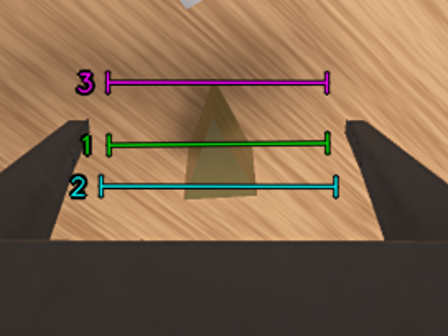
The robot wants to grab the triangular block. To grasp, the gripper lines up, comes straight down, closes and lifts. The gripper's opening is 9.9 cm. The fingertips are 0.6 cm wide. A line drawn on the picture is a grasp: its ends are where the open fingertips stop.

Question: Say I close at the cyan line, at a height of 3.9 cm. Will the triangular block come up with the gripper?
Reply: No
